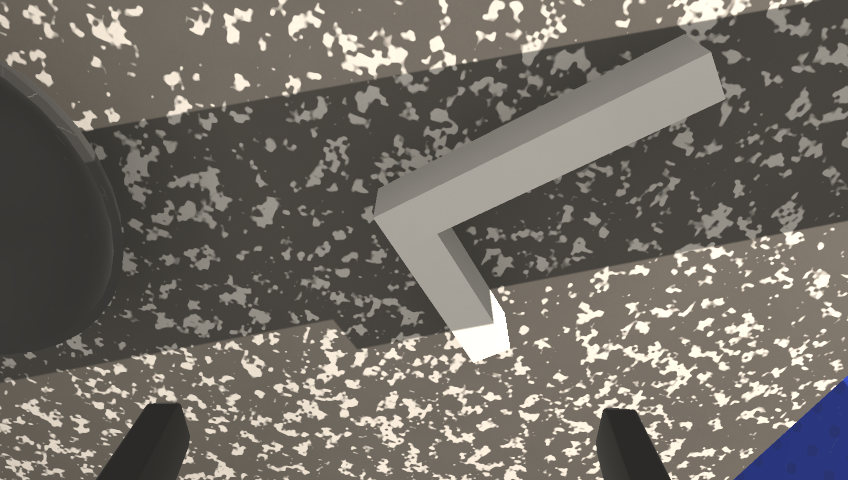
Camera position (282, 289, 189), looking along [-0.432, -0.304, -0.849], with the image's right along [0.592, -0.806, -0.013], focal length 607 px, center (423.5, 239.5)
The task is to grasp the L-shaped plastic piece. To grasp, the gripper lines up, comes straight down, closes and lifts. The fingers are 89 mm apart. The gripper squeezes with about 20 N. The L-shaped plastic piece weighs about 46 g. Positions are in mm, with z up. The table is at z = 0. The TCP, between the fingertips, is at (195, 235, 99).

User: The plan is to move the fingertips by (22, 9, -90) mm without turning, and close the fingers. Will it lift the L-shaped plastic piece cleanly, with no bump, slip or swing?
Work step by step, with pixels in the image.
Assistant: Open fingertips: (284, 152) and (561, 154)
Their height above the table: 9 mm
Way in: a finger hits the L-shaped plastic piece at (586, 163).
Answer: No

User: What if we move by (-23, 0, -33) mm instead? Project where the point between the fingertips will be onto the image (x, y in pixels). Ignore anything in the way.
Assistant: (351, 377)

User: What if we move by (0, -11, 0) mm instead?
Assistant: (432, 444)

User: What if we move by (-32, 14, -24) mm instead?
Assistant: (283, 397)

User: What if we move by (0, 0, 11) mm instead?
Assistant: (388, 465)
